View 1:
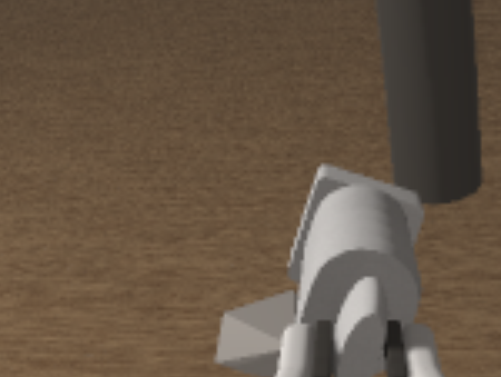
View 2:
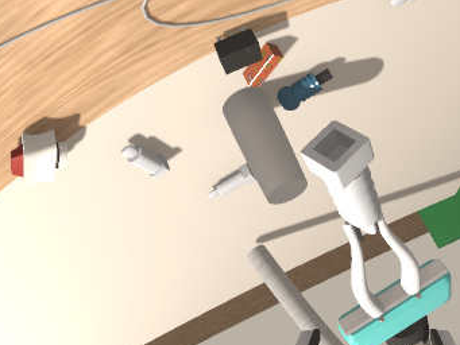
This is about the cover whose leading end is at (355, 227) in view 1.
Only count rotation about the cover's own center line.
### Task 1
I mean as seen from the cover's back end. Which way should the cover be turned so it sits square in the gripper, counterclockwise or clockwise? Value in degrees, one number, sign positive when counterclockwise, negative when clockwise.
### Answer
18
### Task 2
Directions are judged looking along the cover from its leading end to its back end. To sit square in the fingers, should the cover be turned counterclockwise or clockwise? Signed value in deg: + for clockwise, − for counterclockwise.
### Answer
18
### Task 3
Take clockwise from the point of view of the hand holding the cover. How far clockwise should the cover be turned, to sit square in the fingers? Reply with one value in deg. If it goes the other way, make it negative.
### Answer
-18
